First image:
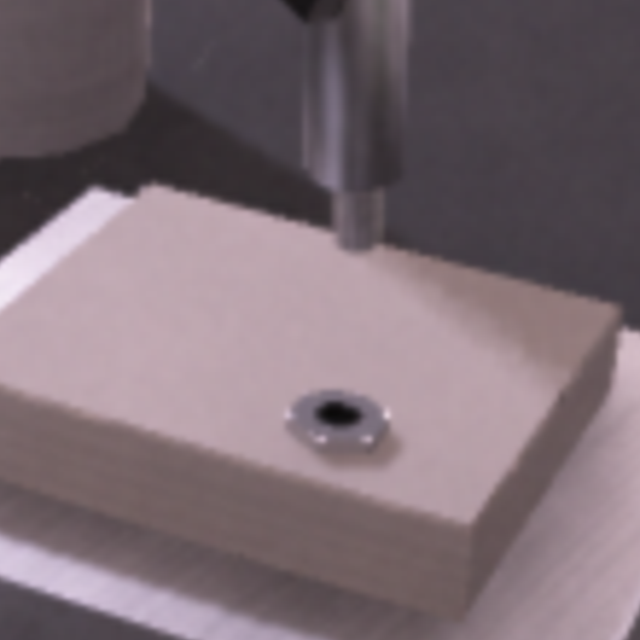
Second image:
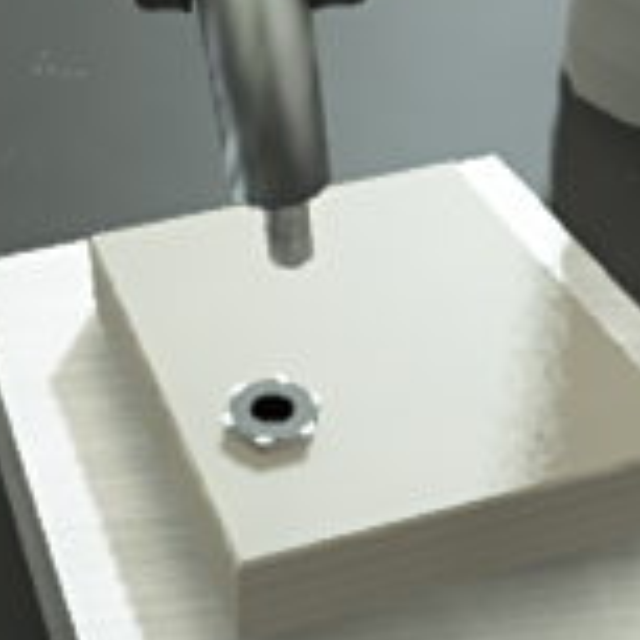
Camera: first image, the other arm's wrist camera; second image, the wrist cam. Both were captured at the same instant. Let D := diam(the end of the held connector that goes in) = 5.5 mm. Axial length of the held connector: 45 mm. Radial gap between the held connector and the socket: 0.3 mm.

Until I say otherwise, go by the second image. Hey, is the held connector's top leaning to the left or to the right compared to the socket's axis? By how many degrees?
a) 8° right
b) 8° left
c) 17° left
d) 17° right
b
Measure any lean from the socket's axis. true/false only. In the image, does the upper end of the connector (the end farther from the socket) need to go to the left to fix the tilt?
false
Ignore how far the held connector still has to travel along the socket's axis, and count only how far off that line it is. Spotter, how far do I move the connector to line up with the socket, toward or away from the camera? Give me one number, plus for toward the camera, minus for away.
+1.6 mm
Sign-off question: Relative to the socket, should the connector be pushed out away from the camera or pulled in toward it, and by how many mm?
In toward the camera, 1.6 mm
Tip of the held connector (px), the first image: (357, 245)
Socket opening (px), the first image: (338, 415)
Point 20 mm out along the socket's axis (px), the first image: (352, 270)
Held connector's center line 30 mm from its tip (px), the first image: (356, 21)
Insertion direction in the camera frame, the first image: [-0.11, 0.92, 0.38]
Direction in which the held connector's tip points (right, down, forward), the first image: [-0.02, 0.88, 0.47]
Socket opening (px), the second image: (272, 408)
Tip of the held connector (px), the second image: (292, 260)
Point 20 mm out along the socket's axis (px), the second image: (272, 281)
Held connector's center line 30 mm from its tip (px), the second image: (257, 25)
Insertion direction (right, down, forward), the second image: [0.04, 0.76, 0.64]
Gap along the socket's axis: 22.0 mm
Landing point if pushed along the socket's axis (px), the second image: (290, 400)
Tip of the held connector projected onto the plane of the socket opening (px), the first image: (342, 403)
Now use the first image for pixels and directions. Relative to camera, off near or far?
Far
